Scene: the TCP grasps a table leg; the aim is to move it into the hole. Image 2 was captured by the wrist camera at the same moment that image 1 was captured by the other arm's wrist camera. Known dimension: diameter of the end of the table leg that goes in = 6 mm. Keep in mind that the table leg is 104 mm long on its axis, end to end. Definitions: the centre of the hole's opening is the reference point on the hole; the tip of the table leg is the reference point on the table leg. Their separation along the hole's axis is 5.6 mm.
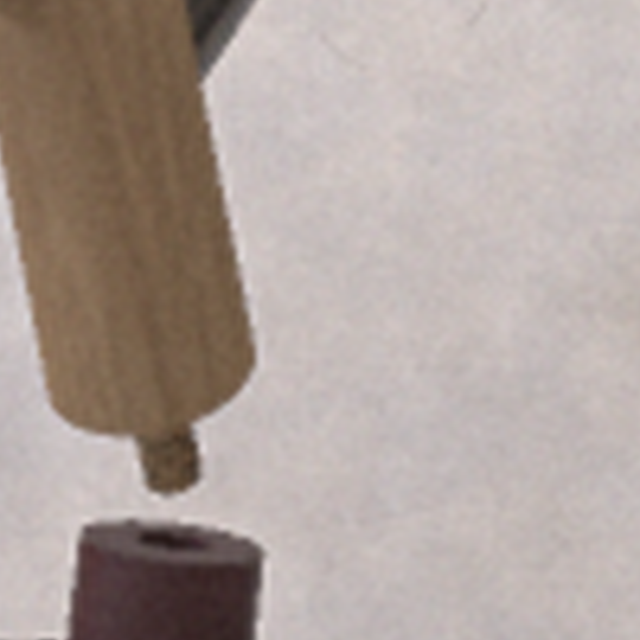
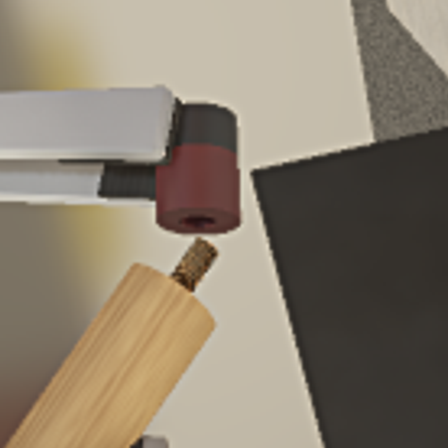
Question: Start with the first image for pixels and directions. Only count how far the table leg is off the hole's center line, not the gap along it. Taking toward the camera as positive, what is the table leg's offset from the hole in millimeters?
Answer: -2.2 mm
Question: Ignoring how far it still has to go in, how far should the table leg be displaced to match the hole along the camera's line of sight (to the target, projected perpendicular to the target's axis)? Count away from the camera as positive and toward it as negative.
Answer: -2.2 mm
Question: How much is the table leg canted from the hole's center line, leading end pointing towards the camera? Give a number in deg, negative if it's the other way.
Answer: -31
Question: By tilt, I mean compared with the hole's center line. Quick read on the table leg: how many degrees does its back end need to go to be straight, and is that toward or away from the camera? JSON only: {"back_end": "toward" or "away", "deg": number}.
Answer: {"back_end": "away", "deg": 31}
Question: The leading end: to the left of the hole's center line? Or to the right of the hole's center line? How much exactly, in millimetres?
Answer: Left, 0.6 mm
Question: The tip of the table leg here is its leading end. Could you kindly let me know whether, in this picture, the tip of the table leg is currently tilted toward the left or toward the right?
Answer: The tip is tilted toward the right.
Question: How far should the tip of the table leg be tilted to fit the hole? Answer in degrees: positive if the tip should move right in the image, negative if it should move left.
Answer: -15°
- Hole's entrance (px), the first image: [172, 540]
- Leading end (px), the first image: [173, 476]
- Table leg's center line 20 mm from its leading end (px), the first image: [139, 306]
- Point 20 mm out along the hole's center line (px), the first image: [196, 331]
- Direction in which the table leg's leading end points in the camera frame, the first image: [0.15, 0.92, 0.36]
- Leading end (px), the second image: [207, 246]
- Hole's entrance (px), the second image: [198, 222]
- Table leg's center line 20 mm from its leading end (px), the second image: [152, 325]
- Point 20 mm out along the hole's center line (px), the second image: [199, 318]
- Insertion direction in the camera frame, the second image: [0.05, -0.86, 0.50]
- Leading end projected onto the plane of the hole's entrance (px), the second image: [207, 220]
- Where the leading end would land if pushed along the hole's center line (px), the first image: [166, 535]
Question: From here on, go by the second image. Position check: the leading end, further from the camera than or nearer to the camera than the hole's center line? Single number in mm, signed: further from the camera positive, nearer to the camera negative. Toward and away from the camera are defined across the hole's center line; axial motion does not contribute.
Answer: -1.3
